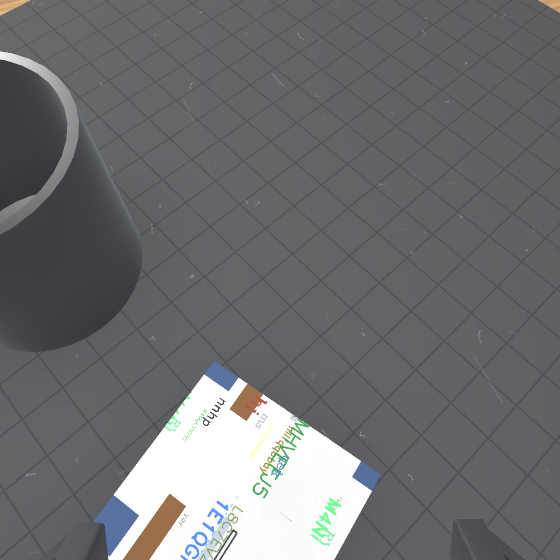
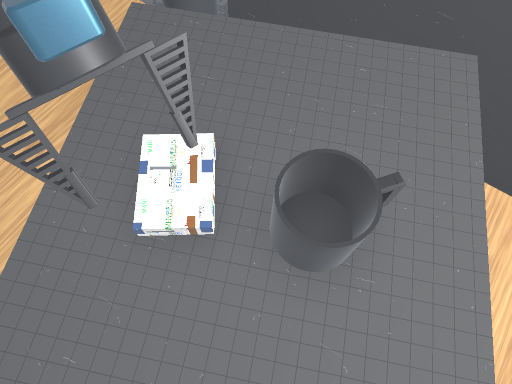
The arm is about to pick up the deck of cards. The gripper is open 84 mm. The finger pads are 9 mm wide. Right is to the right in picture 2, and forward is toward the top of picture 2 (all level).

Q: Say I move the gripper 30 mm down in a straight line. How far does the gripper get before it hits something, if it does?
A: All the way
